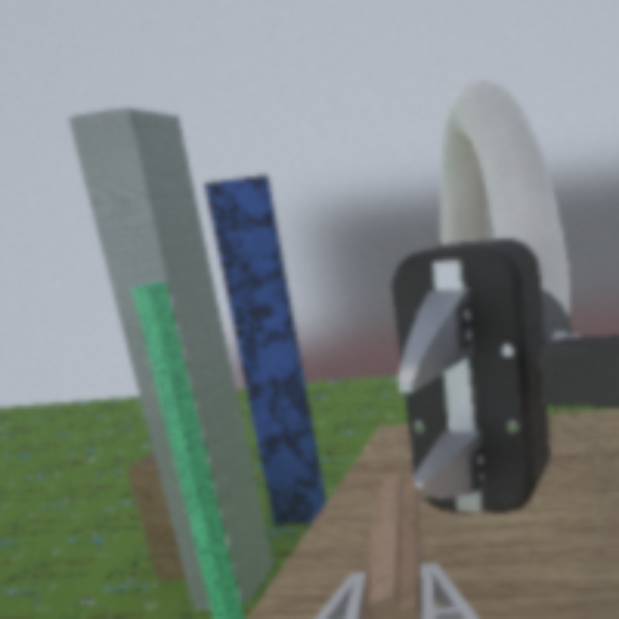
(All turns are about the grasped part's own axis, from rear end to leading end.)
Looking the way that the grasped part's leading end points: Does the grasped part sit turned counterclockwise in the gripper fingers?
Yes

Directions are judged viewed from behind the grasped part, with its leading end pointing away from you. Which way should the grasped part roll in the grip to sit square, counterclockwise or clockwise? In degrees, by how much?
13° clockwise

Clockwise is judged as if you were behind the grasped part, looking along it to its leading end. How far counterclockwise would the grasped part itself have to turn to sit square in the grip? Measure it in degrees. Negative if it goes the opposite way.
-13
